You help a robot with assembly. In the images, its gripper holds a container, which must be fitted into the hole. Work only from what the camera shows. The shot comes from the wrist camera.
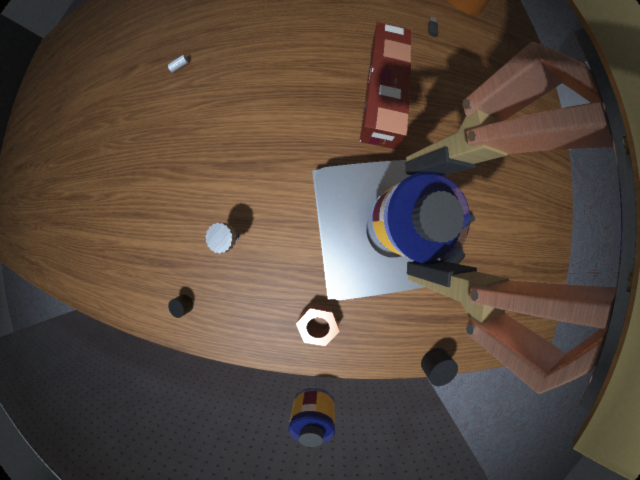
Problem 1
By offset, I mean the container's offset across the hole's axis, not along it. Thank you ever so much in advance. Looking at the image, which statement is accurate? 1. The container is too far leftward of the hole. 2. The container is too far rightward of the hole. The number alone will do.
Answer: 1
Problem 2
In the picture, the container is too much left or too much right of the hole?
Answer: Too much left
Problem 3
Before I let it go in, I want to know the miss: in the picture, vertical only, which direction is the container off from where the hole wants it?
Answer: Up
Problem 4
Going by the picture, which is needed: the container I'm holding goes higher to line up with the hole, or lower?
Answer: lower
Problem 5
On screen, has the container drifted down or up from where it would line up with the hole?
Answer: Up
